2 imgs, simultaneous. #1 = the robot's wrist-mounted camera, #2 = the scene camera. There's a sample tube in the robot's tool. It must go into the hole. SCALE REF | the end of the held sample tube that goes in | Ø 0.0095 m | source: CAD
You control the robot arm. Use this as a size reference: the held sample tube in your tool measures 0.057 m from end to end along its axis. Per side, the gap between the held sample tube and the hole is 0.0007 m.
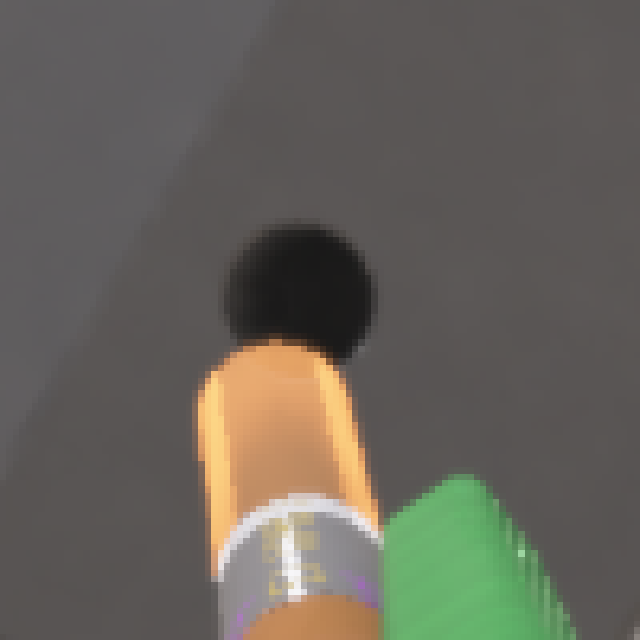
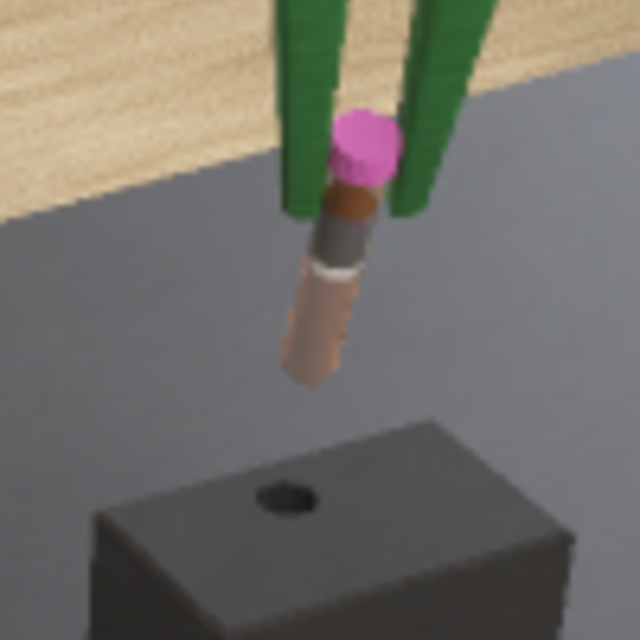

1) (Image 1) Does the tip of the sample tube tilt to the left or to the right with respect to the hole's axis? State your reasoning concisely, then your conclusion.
Tip at [273, 411]
30 mm back along its center line: [305, 591]
If it were straight, that would be at [175, 451]
The difference has a component of 124.1 px to the right
At about 18.0 px/mm, that's 124.1 / 18.0 = 6.9 mm
Its back end leans asin(6.9 / 30) = 13° that way, so its tip points to the left
So: left
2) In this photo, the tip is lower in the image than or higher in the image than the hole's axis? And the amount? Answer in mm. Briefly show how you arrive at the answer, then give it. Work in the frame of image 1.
Tip at [273, 411], hole at [297, 301]
Gap along the axis ≈ 31.3 mm
Pushed straight in, it lands at [351, 379]
Its miss has a component of 77.3 px toward the bottom of the picture
Scale that way ≈ 13.89 px/mm
Offset = 77.3 / 13.89 = 5.6 mm
So: lower, 5.6 mm
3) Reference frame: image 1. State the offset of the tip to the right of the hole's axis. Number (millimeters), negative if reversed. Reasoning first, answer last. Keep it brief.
Tip at [273, 411], hole at [297, 301]
Gap along the axis ≈ 31.3 mm
Pushed straight in, it lands at [351, 379]
Its miss has a component of 53.4 px to the right
Scale that way ≈ 13.65 px/mm
Offset = 53.4 / 13.65 = 3.9 mm
So: 3.9
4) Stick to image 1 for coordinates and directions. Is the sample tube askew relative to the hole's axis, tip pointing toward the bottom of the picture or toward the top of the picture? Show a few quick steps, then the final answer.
Tip at [273, 411]
30 mm back along its center line: [305, 591]
If it were straight, that would be at [175, 451]
The difference has a component of 141.3 px toward the bottom of the picture
At about 18.43 px/mm, that's 141.3 / 18.43 = 7.7 mm
Its back end leans asin(7.7 / 30) = 15° that way, so its tip points toward the top of the picture
So: up
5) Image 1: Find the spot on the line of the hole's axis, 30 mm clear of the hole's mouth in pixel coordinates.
[217, 321]
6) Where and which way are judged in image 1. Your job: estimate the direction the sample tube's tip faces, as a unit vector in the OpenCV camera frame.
[-0.07, -0.21, 0.97]
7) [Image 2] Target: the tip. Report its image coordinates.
[306, 367]
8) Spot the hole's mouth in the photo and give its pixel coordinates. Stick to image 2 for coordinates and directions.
[287, 498]
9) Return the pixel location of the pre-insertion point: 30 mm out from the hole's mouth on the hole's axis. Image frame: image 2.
[299, 354]
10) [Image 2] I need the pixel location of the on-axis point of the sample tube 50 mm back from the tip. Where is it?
[358, 167]
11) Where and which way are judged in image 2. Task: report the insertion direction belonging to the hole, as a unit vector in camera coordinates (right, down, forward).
[-0.03, 0.79, 0.61]
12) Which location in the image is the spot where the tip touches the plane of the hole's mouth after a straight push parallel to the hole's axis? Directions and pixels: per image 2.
[292, 518]
